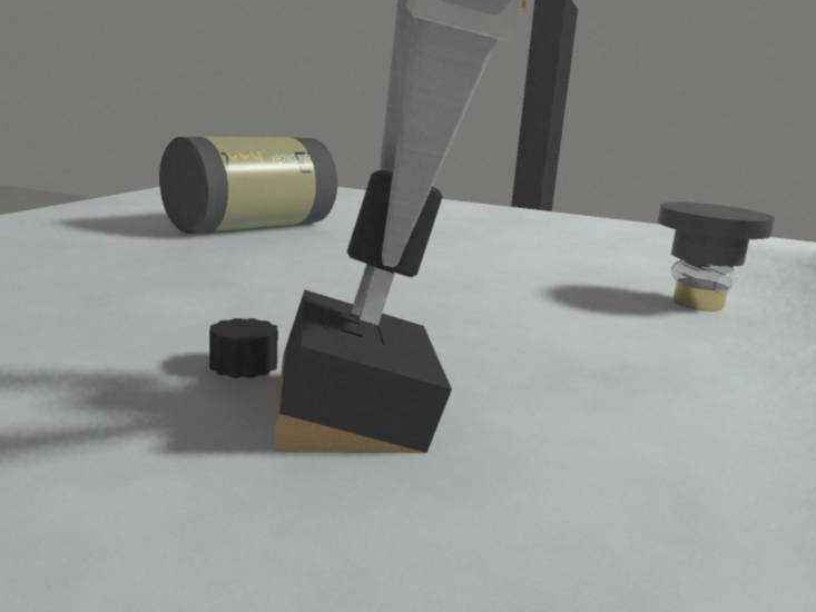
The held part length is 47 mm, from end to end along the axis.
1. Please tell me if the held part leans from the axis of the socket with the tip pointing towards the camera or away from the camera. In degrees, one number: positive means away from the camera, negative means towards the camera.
-10
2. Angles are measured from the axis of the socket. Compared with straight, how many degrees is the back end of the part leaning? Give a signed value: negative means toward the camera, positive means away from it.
+10°
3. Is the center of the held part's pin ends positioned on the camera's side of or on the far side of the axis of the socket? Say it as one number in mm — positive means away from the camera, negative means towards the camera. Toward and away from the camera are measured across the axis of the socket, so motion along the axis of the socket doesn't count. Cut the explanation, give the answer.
0
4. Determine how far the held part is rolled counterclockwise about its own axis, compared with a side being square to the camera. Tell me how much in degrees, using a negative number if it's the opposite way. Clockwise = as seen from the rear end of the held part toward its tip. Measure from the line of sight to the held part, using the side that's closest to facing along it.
+15
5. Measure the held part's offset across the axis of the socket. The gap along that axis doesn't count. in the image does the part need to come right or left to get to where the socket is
left
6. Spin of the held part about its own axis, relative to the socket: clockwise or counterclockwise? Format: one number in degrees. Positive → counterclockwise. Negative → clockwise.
+6
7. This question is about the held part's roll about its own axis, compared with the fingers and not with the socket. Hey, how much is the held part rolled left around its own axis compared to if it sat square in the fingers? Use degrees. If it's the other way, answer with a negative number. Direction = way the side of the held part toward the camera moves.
-4
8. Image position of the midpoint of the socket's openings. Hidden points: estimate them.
[351, 327]
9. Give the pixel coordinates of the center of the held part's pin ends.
[363, 319]
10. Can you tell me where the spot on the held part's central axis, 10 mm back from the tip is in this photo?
[373, 290]
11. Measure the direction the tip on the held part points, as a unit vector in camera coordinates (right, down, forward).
[-0.31, 0.95, 0.07]
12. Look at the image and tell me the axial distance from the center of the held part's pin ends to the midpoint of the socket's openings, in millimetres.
4
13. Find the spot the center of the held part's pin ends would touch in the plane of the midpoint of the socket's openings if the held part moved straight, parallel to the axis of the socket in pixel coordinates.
[360, 329]
